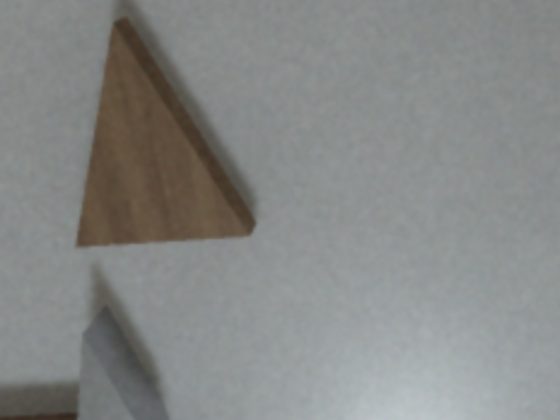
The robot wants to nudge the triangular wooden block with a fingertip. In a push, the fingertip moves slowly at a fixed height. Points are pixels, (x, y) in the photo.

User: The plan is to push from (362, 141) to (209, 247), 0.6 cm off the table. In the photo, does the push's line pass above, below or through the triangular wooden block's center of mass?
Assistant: Below it

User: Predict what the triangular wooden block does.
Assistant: It slides, and turns clockwise by about 40° (seen from above).
